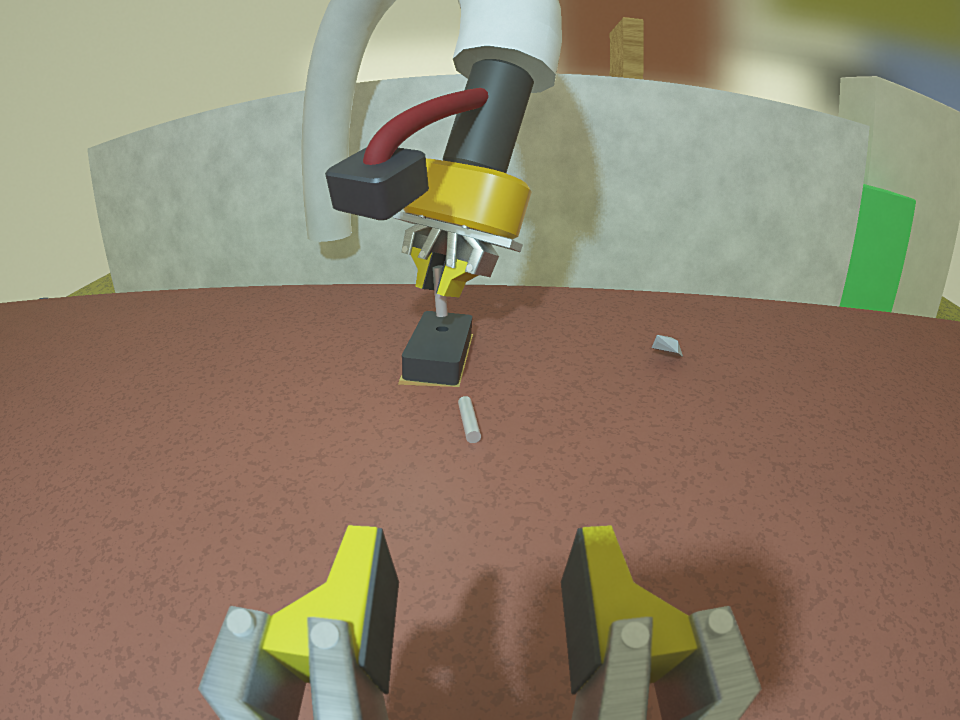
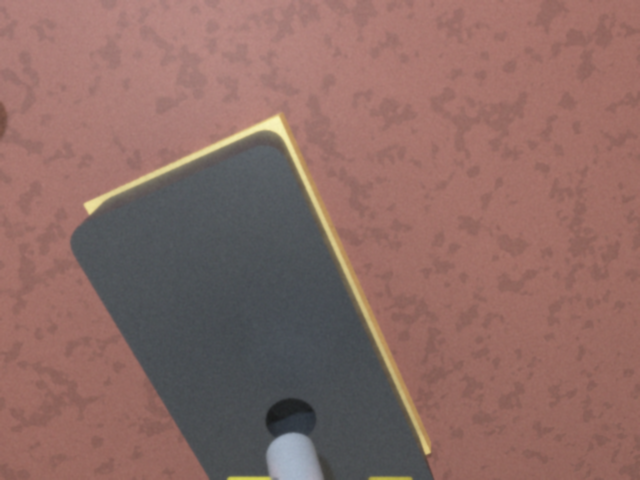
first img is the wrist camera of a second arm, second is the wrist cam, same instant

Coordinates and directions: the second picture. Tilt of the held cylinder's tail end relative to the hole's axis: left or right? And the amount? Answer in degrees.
Right, 7°
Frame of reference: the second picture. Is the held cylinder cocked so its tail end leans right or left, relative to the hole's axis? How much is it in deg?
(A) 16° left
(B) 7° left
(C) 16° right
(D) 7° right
D
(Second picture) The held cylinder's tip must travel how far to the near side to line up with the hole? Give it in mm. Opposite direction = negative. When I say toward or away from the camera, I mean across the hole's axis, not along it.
-1.3
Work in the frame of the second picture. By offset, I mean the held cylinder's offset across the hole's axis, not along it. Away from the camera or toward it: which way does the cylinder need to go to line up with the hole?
away
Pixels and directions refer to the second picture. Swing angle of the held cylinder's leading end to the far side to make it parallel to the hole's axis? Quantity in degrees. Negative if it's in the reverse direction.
0
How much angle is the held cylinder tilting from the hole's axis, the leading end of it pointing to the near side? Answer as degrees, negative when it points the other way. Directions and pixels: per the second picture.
0
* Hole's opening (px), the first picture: (442, 328)
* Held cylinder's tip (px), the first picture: (442, 315)
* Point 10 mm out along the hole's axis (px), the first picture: (442, 316)
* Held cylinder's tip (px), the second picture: (290, 454)
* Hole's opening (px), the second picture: (290, 420)
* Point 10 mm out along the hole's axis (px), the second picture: (292, 454)
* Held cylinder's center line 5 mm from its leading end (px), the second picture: (295, 474)
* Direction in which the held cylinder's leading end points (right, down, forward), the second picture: [-0.19, -0.31, 0.93]
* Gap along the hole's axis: 11.6 mm
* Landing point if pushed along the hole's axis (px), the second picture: (289, 414)
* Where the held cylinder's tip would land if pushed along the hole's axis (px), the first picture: (441, 329)
